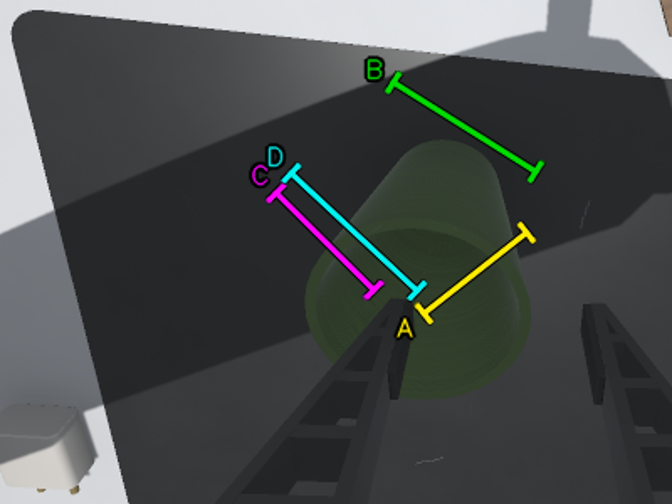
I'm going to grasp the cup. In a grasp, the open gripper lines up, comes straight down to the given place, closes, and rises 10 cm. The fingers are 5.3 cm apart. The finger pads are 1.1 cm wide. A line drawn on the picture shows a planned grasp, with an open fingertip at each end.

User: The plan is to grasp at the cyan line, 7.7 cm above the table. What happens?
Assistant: It's held firmly, and lifts cleanly.
